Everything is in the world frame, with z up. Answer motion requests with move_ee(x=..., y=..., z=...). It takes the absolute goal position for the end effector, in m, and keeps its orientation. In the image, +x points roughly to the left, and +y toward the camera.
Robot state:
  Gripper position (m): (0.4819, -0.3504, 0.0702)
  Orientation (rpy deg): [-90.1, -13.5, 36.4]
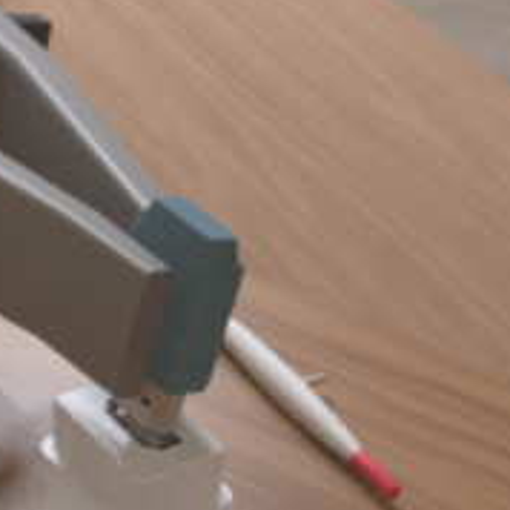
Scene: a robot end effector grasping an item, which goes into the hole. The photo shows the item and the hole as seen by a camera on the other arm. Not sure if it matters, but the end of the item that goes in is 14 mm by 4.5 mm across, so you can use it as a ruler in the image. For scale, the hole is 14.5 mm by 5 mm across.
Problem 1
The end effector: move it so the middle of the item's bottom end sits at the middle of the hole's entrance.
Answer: move_ee(x=0.4818, y=-0.3502, z=0.0683)
